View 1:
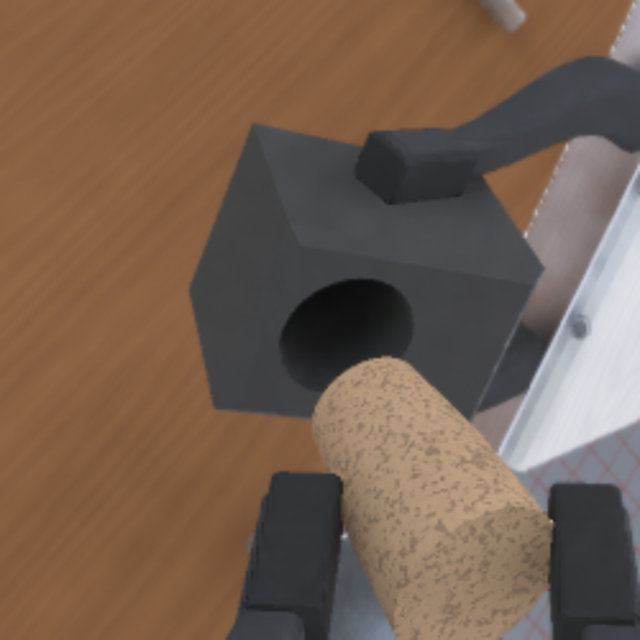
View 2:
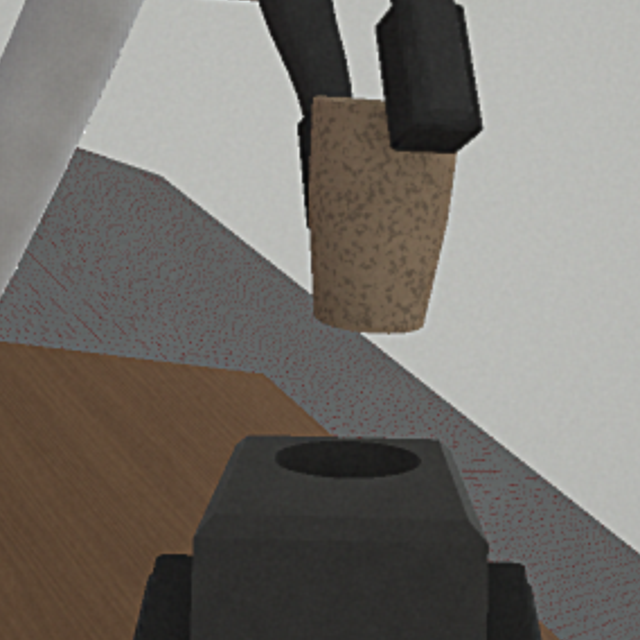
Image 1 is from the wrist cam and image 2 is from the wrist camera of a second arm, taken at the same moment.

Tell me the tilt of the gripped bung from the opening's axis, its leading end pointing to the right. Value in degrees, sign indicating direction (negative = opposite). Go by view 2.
-4
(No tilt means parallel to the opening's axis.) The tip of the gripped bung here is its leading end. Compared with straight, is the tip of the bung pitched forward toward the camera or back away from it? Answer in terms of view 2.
The tip is pitched back away from the camera.
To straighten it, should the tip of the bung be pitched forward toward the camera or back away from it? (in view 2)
The tip should be pitched forward toward the camera.
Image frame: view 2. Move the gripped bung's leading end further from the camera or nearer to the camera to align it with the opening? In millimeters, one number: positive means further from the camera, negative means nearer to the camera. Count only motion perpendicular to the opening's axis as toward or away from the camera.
-3.2
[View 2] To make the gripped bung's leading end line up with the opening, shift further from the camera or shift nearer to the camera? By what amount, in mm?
3.2 mm nearer
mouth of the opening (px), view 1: [347, 336]
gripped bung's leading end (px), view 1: [367, 408]
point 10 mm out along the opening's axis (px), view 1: [365, 382]
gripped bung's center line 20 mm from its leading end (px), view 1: [437, 517]
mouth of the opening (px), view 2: [347, 458]
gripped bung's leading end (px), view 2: [368, 318]
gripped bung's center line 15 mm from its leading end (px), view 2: [378, 213]
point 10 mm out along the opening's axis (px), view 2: [348, 384]
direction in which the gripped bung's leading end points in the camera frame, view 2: [-0.09, 0.99, 0.11]
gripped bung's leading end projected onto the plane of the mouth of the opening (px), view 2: [365, 453]
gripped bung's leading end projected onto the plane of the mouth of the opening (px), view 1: [334, 319]
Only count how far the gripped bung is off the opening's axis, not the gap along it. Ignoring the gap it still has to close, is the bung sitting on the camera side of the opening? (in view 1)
Yes
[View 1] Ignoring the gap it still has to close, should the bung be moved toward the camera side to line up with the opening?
No
